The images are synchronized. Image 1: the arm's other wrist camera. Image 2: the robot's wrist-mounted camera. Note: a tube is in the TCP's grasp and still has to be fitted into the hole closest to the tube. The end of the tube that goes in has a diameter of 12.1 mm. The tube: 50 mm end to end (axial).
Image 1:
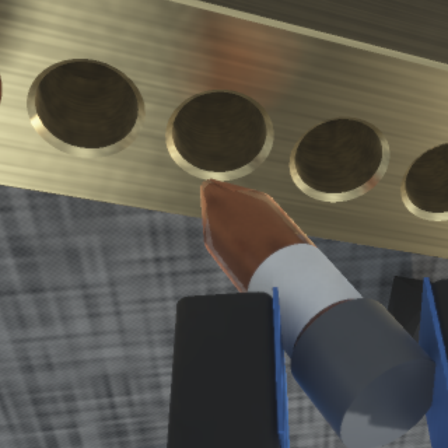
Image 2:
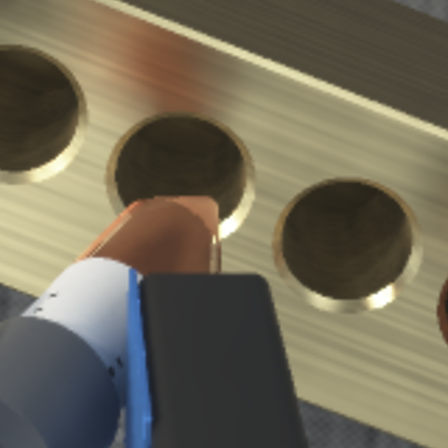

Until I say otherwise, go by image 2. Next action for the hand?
Tilt the tube's tail end 22° right, pivoting on its leading end. Shift the tube 3 mm left and 2 mm away from the camera. Then push it straight in.
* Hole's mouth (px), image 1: [220, 137]
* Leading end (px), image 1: [209, 187]
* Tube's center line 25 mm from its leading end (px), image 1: [289, 283]
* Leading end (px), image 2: [205, 208]
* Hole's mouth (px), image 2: [180, 180]
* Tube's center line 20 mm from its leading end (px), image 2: [129, 295]
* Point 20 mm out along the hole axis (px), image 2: [178, 271]
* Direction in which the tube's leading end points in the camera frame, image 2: [0.42, -0.20, 0.89]
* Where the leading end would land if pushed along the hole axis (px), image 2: [205, 165]
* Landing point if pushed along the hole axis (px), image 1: [204, 149]

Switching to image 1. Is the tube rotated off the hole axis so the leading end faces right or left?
Left

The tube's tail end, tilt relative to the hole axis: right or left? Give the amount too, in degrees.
Right, 22°

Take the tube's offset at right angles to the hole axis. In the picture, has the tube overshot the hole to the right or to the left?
It has overshot to the left.

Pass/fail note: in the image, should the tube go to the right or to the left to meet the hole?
To the right
